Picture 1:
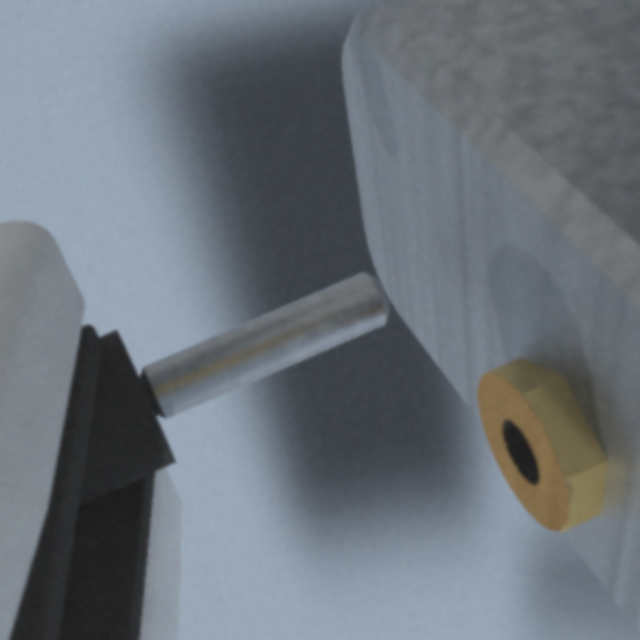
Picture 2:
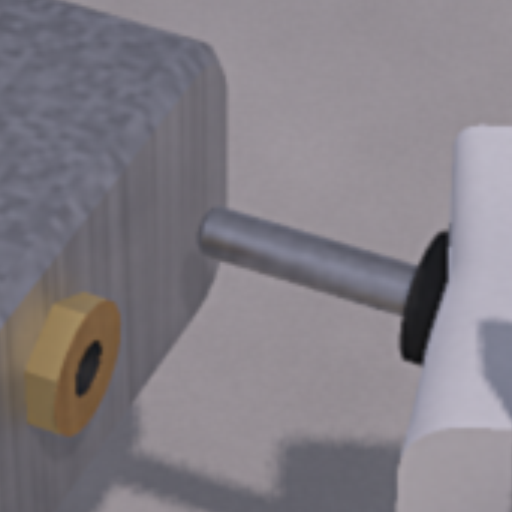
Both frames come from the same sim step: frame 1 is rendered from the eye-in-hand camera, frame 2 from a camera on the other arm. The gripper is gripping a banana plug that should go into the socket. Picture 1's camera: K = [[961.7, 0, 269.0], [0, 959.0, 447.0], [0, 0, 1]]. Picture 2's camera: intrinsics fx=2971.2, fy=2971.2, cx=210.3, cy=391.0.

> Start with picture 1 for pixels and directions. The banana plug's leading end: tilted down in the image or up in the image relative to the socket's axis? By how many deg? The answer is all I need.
0°
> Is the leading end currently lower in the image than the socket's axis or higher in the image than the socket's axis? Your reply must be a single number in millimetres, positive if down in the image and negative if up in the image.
-12.9
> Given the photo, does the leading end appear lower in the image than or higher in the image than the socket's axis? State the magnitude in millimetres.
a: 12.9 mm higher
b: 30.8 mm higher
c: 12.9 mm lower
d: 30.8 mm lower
a
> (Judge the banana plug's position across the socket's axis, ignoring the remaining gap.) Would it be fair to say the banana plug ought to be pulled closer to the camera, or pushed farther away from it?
pulled
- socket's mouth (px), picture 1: (521, 452)
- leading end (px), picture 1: (380, 295)
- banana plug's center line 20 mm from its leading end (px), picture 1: (120, 407)
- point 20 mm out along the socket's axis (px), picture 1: (212, 589)
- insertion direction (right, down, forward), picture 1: [0.91, -0.40, 0.09]
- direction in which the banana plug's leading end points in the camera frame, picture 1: [0.91, -0.40, 0.08]
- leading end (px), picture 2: (205, 228)
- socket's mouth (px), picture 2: (88, 368)
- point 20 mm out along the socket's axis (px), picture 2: (342, 454)
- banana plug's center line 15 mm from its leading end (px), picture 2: (388, 284)
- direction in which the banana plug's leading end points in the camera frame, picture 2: [-0.90, -0.29, 0.32]
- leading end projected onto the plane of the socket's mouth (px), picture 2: (192, 224)
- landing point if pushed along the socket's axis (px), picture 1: (394, 289)
